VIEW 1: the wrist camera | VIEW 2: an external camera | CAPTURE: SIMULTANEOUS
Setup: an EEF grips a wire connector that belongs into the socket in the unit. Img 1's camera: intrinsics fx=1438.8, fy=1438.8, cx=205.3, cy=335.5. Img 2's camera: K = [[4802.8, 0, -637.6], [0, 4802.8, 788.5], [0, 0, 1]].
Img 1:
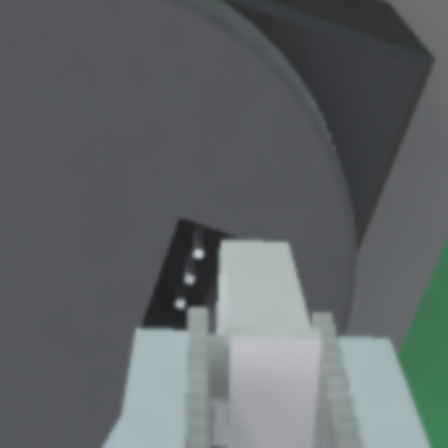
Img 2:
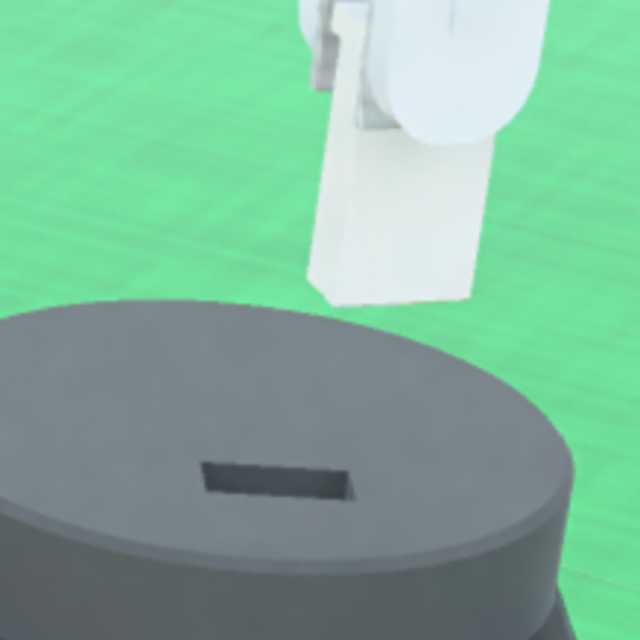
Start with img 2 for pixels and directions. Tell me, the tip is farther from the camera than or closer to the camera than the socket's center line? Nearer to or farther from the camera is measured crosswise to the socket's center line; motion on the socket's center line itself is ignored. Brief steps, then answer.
Img 2: tip at (387, 292), socket at (277, 481)
Img 1: tip at (250, 305), socket at (189, 284)
Let g be the gap along the axis, d the offset away from img 2's camera, and s the offset to the right in img 2
s ≈ 6.0 mm
In img 2 it looks 14.5 mm out along the axis: 0.92 g + 0.39 d = 14.5
In img 1 it looks 4.7 mm across the axis (right is positive): -0.89 d + 0.45 s = 4.7
Solving: g = 16.7 mm, d = -2.2 mm
Answer: closer

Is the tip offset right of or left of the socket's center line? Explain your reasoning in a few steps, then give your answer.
Tip at (387, 292), socket at (277, 481)
Gap along the axis ≈ 16.8 mm
Pushed straight in, it lands at (357, 503)
Its miss has a component of 81.6 px right
Scale that way ≈ 13.66 px/mm
Offset = 81.6 / 13.66 = 6.0 mm
Answer: right

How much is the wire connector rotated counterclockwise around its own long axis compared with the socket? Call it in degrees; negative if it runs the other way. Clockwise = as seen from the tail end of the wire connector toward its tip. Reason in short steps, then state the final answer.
Across its tip, its midline runs from (319, 296) to (454, 288)
Matched to the socket, that would run from (314, 287) to (460, 296)
So it's rolled about 17° counterclockwise
Answer: +17

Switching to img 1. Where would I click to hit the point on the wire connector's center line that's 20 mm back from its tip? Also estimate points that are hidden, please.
(269, 417)

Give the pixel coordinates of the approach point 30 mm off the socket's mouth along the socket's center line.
(186, 429)

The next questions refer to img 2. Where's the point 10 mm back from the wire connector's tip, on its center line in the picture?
(406, 163)

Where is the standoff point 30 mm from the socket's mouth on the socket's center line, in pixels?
(329, 99)

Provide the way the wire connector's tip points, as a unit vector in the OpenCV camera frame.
[-0.03, 0.87, 0.49]

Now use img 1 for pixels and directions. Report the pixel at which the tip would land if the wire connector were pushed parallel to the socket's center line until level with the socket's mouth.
(244, 239)
